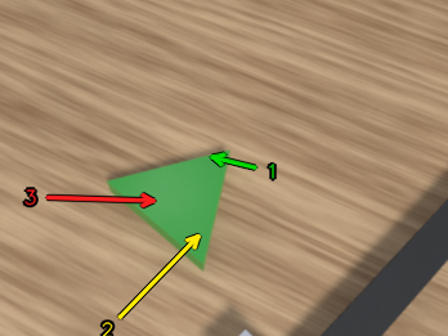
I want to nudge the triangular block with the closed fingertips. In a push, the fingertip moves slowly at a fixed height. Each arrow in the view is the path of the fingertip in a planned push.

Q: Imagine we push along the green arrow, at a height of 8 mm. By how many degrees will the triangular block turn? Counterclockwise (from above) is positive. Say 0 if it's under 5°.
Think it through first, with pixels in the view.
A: The push goes from [254, 167] to [212, 157].
In the view, it goes mostly left.
The center of mass is at [180, 201].
The push's line passes above the center of mass.
Pushing left, above the center of mass, turns it counterclockwise.
Answer: 22
